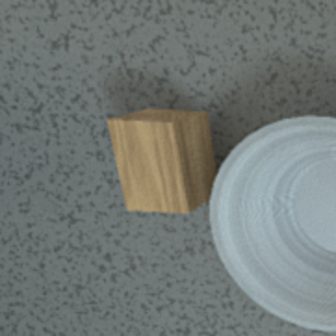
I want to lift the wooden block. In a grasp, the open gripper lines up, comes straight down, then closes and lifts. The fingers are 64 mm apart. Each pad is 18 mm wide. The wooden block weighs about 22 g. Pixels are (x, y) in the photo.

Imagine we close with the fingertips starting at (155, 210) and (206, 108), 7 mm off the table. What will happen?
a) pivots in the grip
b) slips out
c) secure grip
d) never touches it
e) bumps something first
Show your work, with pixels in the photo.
Way in: clear.
The fingers overlap it by 23 mm from their tips.
Width at the pads: 51 mm
Once gripped, the pads press on it head-on.
Weight: about 22 g
Center of mass: (168, 159), 2 mm horizontally from the middle of where it's gripped
The pads can hold that.
Answer: c
